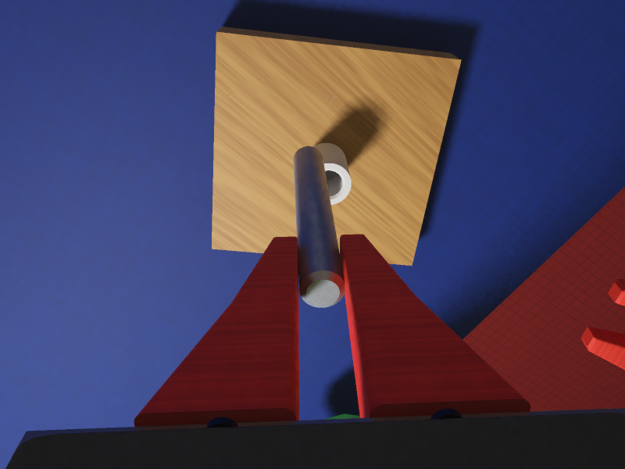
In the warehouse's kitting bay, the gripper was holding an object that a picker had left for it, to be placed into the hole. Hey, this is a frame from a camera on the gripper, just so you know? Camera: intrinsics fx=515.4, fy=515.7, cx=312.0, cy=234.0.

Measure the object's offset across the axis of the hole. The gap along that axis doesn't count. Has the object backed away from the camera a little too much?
No
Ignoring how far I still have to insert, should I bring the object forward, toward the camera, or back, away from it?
I should bring it back.
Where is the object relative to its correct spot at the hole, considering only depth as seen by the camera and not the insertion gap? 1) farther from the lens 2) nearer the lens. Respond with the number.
2
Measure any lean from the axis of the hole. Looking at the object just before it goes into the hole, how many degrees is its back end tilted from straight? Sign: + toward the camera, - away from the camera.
-2°
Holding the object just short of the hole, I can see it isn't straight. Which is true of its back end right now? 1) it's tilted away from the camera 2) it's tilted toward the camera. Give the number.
1
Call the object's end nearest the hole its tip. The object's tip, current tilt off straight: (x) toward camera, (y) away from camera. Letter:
x
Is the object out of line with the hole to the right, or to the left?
left
